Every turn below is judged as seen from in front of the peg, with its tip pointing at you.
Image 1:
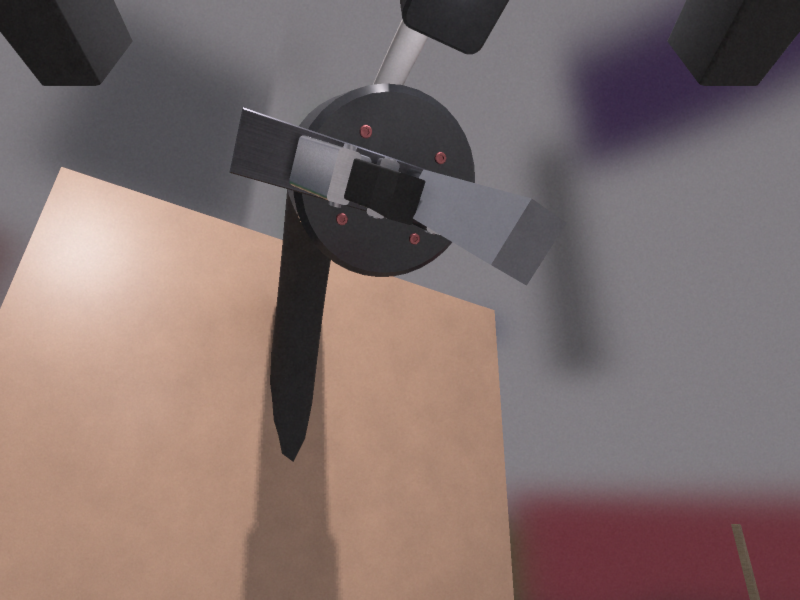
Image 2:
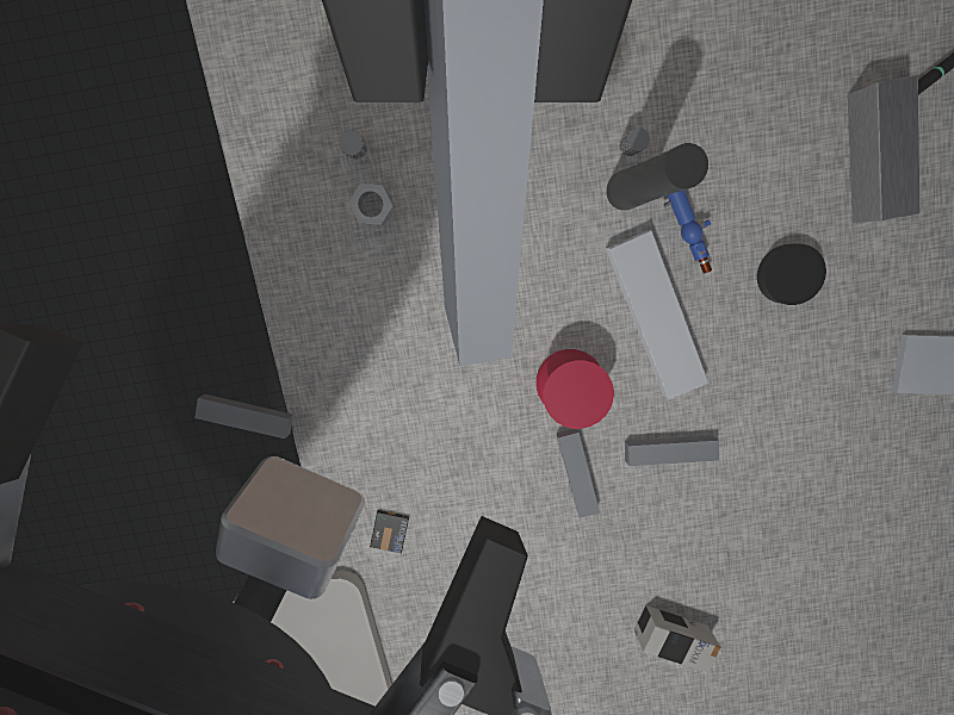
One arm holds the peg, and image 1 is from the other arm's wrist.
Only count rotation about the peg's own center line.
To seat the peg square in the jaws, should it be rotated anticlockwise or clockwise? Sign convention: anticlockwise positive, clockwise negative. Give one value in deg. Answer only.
13
